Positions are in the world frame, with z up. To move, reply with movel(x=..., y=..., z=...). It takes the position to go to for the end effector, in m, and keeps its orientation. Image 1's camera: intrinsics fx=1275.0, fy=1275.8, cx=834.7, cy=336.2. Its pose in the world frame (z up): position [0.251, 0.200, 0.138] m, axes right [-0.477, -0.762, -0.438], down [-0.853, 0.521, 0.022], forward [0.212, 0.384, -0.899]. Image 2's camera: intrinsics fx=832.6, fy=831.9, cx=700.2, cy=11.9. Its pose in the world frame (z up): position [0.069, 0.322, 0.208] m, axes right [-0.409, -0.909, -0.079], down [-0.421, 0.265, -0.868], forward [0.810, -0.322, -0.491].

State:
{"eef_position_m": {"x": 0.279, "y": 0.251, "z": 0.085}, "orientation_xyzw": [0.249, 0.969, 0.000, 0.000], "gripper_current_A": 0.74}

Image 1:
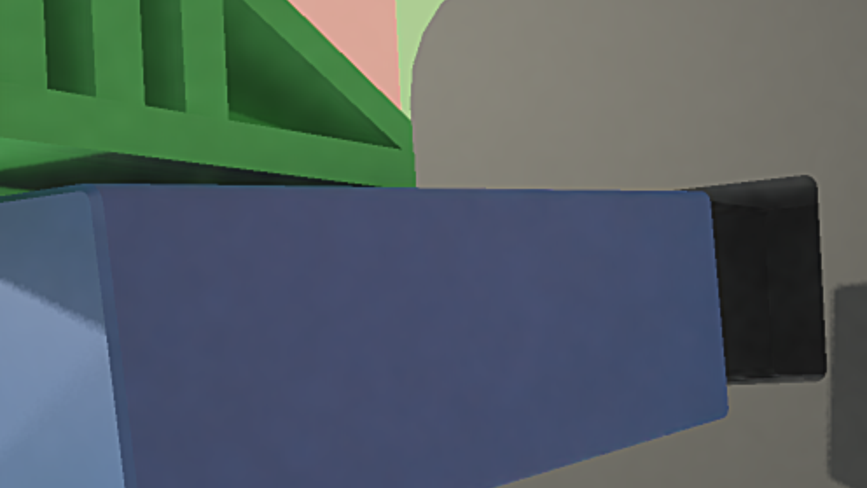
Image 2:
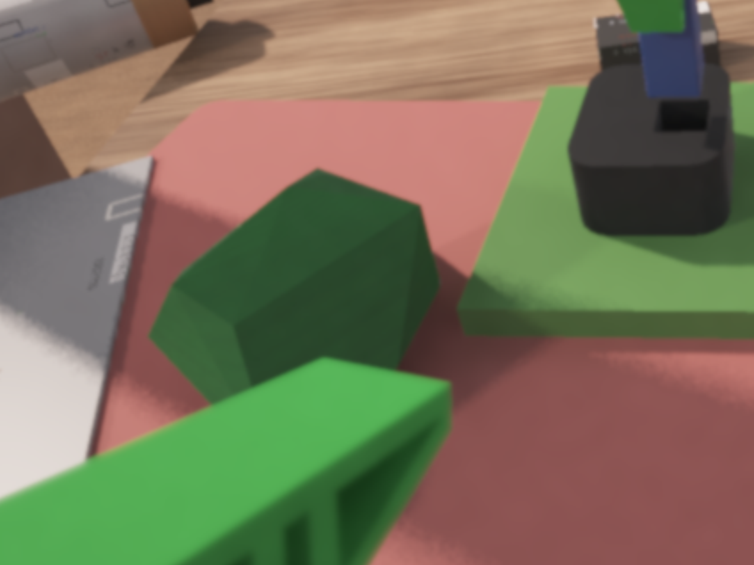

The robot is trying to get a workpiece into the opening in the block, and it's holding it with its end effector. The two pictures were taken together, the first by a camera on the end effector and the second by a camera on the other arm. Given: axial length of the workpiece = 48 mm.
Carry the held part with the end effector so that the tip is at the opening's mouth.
movel(x=0.281, y=0.250, z=0.069)

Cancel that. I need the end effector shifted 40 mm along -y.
movel(x=0.279, y=0.211, z=0.085)
